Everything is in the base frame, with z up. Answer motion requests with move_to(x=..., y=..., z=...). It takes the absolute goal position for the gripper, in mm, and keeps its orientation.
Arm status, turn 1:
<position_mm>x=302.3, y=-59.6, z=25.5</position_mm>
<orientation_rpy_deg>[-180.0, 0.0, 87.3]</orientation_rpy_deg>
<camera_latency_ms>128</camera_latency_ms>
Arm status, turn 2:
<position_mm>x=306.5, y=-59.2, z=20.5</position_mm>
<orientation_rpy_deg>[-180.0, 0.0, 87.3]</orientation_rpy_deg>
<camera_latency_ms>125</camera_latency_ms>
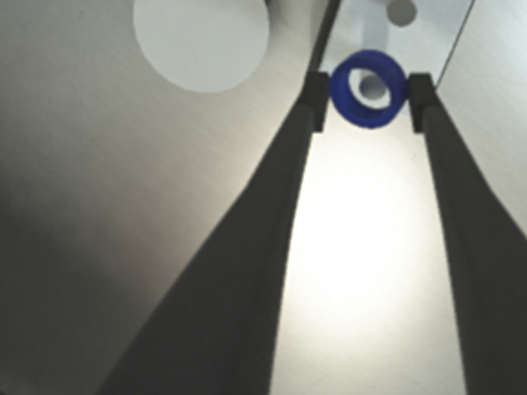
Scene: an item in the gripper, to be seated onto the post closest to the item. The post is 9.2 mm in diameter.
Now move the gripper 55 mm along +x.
move_to(x=361.5, y=-59.2, z=20.5)
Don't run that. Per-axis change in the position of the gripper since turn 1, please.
x=4.2, y=0.4, z=-5.0
